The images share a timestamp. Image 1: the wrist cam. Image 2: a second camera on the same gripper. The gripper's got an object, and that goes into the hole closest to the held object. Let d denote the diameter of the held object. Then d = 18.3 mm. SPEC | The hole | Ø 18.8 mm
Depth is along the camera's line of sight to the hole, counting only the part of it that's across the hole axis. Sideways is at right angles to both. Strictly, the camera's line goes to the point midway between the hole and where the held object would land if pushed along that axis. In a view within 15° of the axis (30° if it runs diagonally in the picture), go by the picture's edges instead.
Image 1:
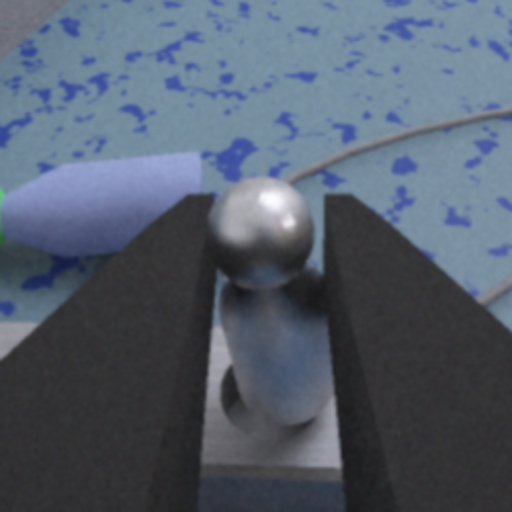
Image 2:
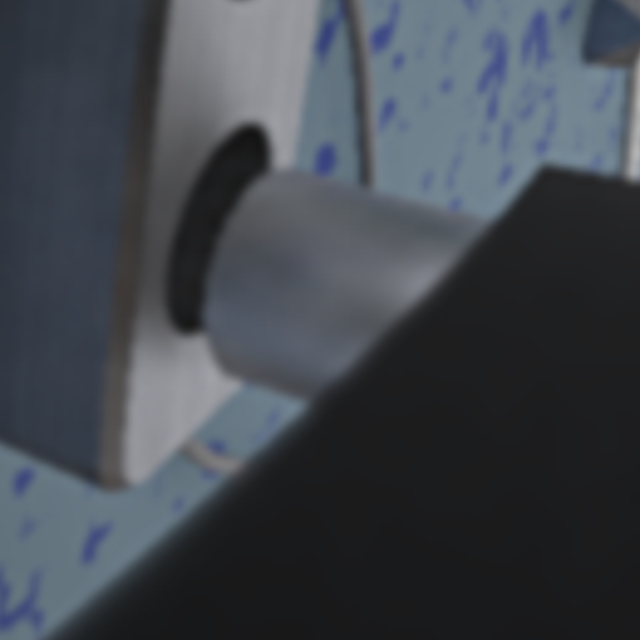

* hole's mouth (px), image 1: [271, 390]
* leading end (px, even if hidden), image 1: [287, 375]
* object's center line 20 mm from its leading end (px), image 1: [275, 309]
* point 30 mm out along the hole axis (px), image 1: [270, 275]
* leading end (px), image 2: [260, 273]
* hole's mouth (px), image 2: [222, 229]
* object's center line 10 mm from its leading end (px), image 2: [368, 304]
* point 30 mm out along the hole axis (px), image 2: [570, 347]
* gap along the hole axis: 3.6 mm
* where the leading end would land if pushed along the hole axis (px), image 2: [221, 259]
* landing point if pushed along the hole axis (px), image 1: [287, 387]
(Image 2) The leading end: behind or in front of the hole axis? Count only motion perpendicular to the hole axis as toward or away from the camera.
behind
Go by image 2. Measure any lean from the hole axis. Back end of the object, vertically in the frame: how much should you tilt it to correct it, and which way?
3°, down
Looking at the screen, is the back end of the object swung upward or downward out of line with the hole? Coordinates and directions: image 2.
upward
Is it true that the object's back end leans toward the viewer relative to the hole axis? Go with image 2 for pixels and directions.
yes
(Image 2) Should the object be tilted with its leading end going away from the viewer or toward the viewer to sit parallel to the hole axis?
toward
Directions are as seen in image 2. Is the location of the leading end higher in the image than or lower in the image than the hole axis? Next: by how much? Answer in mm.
lower, 2.3 mm
